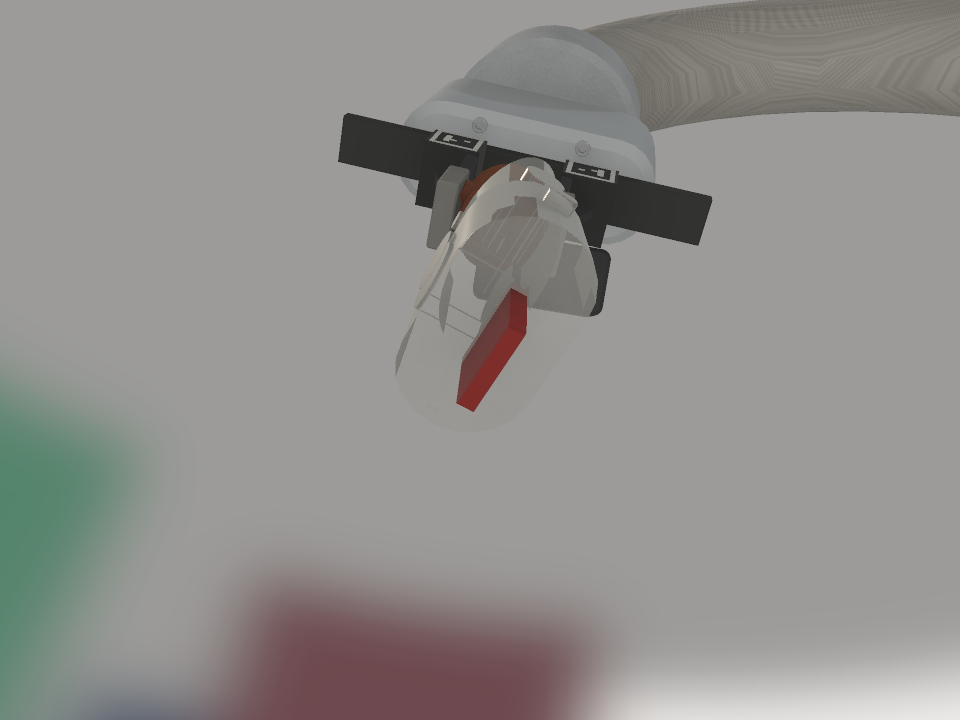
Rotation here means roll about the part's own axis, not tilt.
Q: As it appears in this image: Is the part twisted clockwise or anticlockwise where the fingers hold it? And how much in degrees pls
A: 19 deg clockwise
